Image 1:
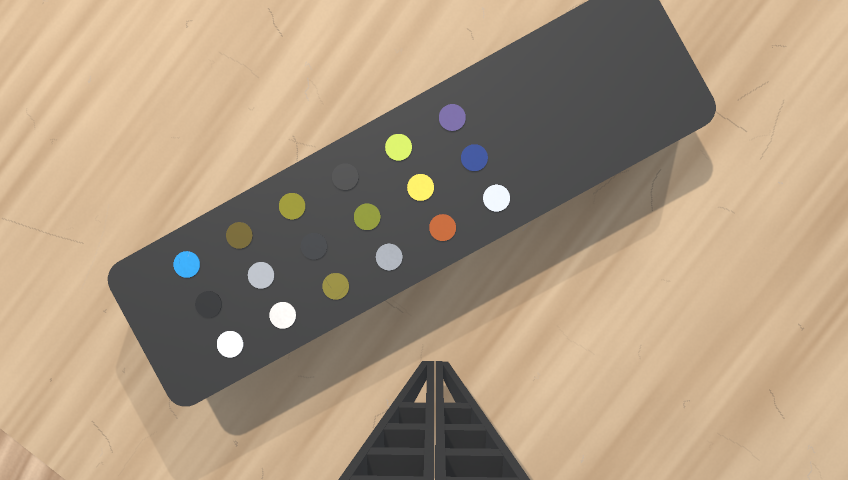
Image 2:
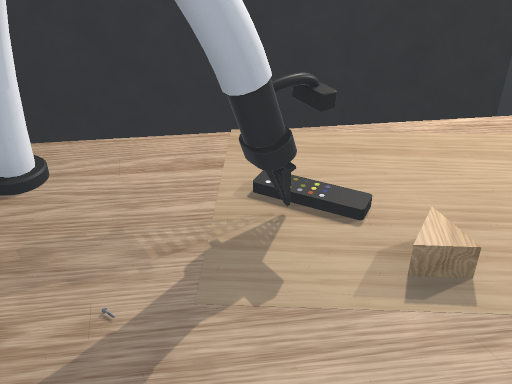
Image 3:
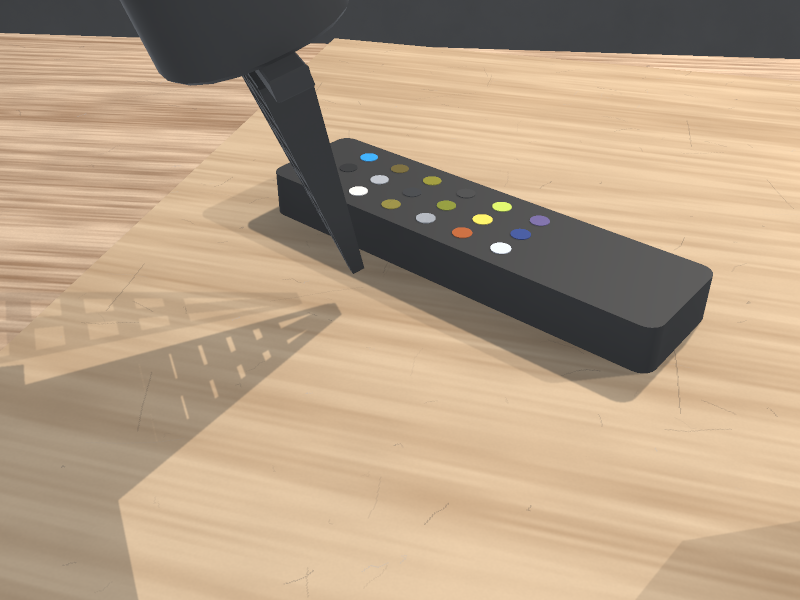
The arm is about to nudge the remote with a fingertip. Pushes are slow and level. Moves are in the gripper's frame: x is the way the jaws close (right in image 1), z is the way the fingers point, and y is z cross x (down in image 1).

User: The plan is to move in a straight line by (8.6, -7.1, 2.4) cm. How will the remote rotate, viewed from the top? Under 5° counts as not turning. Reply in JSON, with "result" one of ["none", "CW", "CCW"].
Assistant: {"result": "none"}
